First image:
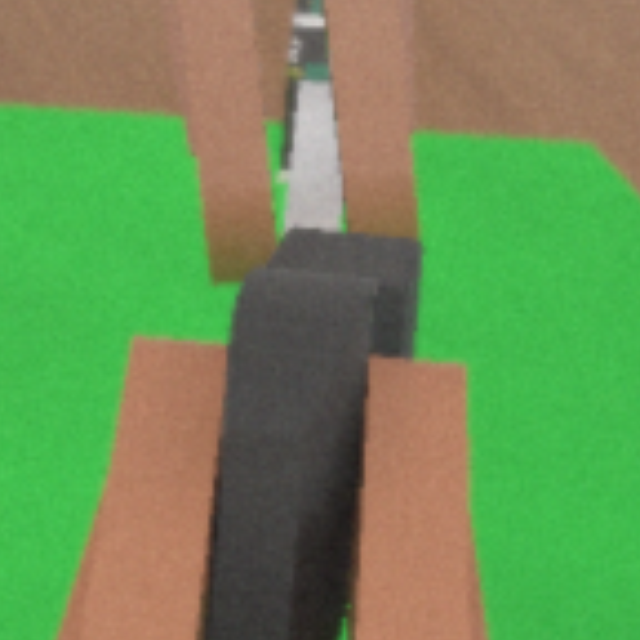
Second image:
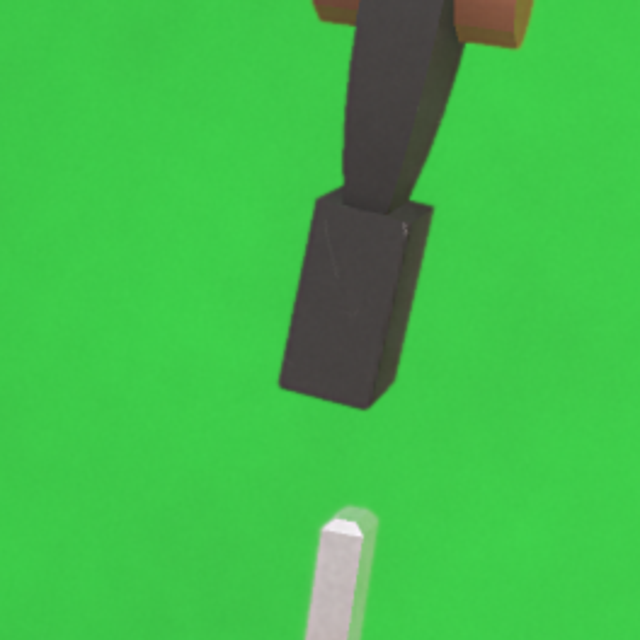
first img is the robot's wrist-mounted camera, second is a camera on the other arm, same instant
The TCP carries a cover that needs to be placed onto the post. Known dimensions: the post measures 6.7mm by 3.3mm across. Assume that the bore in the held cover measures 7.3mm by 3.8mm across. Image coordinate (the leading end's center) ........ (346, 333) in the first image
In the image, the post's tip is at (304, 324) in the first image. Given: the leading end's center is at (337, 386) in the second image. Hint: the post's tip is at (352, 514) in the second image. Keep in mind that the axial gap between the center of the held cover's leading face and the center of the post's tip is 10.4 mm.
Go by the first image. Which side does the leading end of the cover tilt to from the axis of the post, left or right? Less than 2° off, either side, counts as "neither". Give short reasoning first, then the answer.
Leading end at (346, 333)
30 mm back along its center line: (291, 460)
If it were straight, that would be at (341, 503)
The difference has a component of 49.9 px left
At about 22.4 px/mm, that's 49.9 / 22.4 = 2.2 mm
Its back end leans asin(2.2 / 30) = 4° that way, so its leading end points right
=> Right
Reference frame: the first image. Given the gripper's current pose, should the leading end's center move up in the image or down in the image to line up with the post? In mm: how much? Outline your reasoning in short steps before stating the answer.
Leading end at (346, 333), post at (304, 324)
Gap along the axis ≈ 10.4 mm
Pushed straight on, it lands at (348, 286)
Its miss has a component of 39.2 px up in the image
Scale that way ≈ 17.64 px/mm
Offset = 39.2 / 17.64 = 2.2 mm
=> Down, 2.2 mm
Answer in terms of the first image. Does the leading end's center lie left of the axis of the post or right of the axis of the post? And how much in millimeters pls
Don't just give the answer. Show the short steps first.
Leading end at (346, 333), post at (304, 324)
Gap along the axis ≈ 10.4 mm
Pushed straight on, it lands at (348, 286)
Its miss has a component of 43.8 px right
Scale that way ≈ 17.96 px/mm
Offset = 43.8 / 17.96 = 2.4 mm
=> Right, 2.4 mm
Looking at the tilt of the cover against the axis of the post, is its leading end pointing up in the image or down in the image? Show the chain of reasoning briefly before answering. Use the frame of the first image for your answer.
Leading end at (346, 333)
30 mm back along its center line: (291, 460)
If it were straight, that would be at (341, 503)
The difference has a component of 41.1 px up in the image
At about 21.85 px/mm, that's 41.1 / 21.85 = 1.9 mm
Its back end leans asin(1.9 / 30) = 4° that way, so its leading end points down in the image
=> Down
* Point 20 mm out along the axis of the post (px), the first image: (296, 424)
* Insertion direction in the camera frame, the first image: [0.04, -0.14, 0.99]
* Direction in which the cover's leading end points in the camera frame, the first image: [0.11, -0.08, 0.99]
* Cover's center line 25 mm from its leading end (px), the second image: (407, 60)
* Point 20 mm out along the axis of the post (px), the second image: (389, 264)
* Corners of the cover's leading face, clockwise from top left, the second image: (274, 388), (307, 361), (395, 384), (368, 413)
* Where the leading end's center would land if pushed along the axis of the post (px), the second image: (318, 515)
